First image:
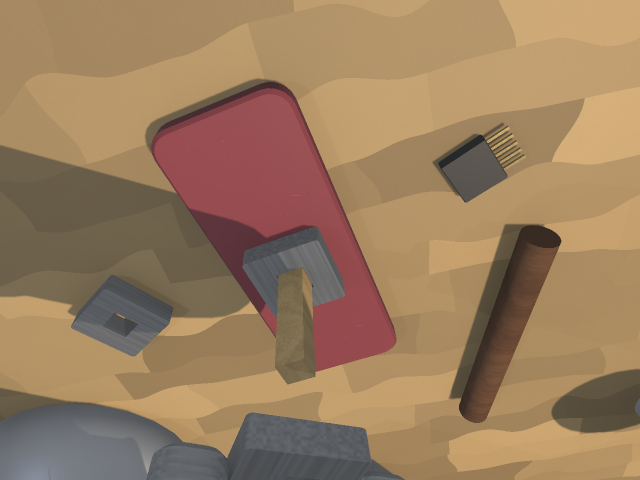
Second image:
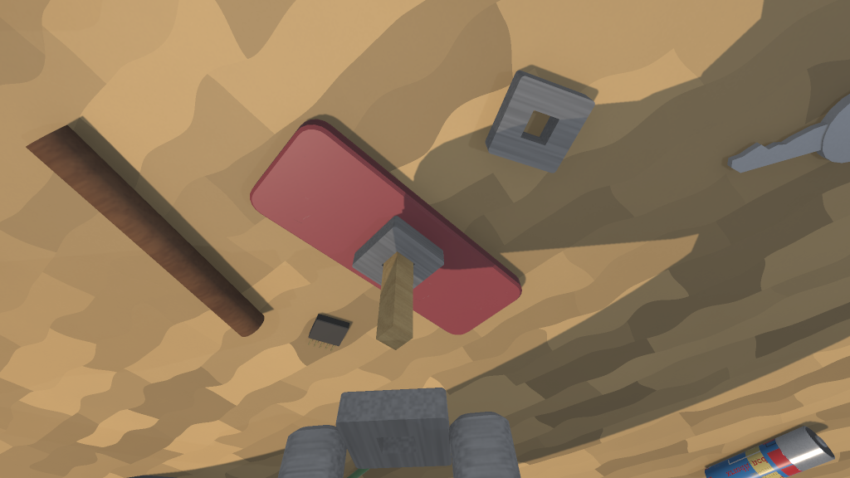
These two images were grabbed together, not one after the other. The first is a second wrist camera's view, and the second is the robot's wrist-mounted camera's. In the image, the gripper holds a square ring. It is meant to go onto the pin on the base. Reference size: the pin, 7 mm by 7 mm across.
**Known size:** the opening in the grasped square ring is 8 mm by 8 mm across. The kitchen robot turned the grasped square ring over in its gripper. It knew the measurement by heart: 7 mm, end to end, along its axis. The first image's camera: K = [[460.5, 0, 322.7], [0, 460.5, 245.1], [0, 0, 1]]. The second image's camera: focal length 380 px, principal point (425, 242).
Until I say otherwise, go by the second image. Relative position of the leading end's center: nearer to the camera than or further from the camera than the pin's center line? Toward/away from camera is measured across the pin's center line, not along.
Further
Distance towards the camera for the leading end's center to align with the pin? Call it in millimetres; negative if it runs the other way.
1.8
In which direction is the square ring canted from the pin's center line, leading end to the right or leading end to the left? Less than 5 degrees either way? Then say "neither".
neither
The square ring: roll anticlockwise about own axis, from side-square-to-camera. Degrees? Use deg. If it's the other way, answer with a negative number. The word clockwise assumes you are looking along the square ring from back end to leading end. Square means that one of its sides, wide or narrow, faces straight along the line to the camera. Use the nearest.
9
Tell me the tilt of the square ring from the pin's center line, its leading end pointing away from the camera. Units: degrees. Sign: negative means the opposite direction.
-2
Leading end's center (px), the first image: (290, 453)
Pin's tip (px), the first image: (295, 372)
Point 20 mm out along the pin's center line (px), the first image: (295, 458)
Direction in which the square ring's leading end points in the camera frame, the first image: [-0.08, -0.59, 0.80]
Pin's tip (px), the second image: (394, 338)
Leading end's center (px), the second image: (399, 415)
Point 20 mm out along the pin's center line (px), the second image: (390, 409)
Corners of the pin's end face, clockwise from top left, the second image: (375, 339), (393, 326), (412, 338), (395, 350)
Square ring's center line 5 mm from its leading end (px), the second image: (398, 438)
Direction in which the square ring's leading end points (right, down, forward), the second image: [0.00, -0.62, 0.78]
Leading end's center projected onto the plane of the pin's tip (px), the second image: (401, 343)
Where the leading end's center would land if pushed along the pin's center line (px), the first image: (291, 364)
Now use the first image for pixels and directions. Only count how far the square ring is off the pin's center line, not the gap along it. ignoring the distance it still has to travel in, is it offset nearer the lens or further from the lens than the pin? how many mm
nearer the lens, 2.6 mm
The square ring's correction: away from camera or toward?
Away from the camera.
